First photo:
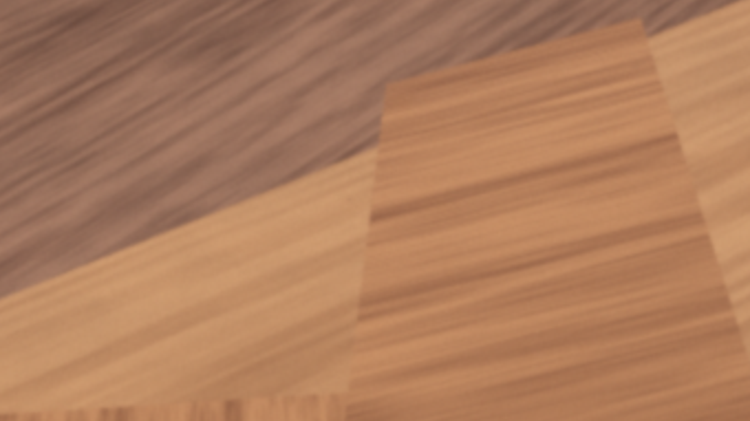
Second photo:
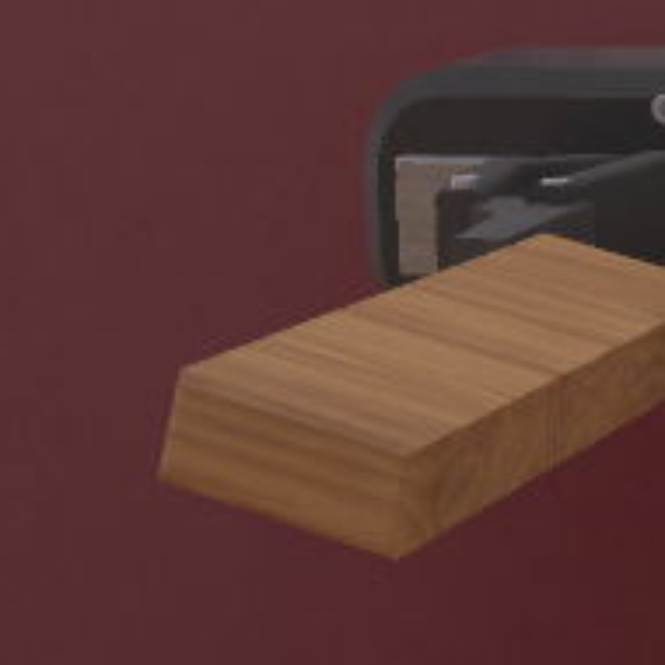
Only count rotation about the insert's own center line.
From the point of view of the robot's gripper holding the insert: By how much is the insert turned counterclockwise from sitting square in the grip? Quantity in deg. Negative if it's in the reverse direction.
+14
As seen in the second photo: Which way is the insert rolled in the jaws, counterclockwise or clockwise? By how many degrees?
14° clockwise
